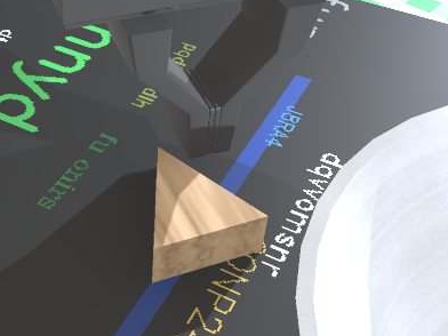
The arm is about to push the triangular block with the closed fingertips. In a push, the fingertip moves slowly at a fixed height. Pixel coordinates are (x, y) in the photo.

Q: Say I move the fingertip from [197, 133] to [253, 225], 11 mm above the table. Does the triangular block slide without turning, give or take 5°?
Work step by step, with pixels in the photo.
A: In the photo, it goes mostly down.
The center of mass is at [190, 218]. Projected to the push's height, it's at [191, 212].
The push's line passes right of the center of mass.
Pushing down, right of the center of mass, turns it clockwise.
Answer: No.
